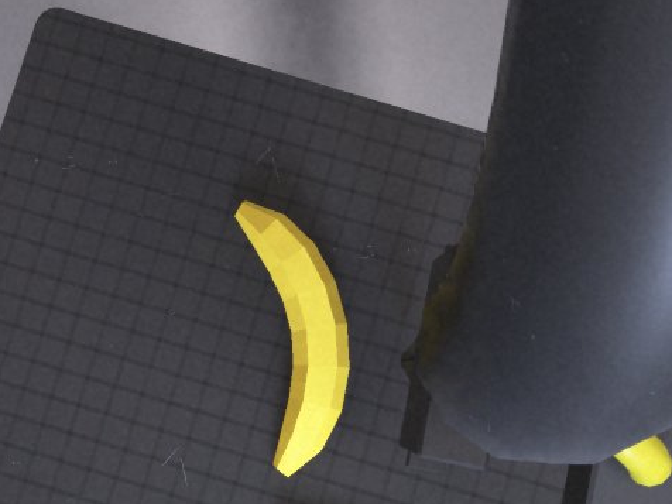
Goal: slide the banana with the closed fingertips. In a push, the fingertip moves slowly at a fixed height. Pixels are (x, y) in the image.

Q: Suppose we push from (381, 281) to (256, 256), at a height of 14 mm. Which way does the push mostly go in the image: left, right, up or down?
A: left

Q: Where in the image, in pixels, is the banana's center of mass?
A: (305, 330)

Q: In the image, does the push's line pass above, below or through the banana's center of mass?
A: Above it

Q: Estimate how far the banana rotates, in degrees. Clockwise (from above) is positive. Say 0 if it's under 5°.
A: -26
